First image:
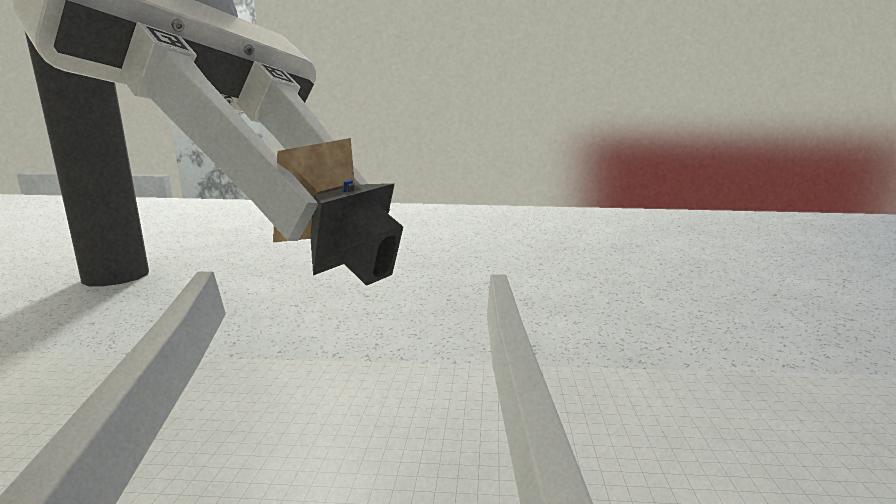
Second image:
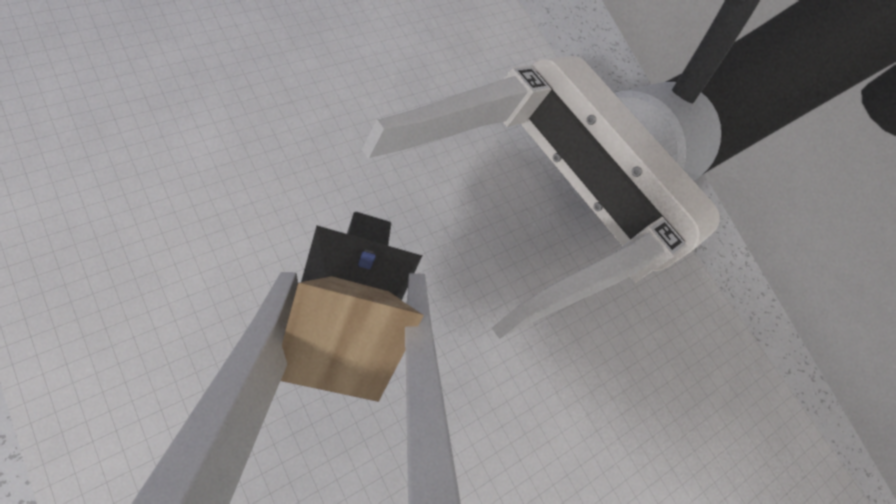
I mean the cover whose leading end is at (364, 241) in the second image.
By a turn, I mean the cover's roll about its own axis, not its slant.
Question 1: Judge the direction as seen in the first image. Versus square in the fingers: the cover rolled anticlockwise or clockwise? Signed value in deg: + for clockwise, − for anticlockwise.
-20

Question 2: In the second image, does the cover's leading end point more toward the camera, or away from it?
Away

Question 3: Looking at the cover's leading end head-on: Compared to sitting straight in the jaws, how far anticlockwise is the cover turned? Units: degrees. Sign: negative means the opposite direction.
+20
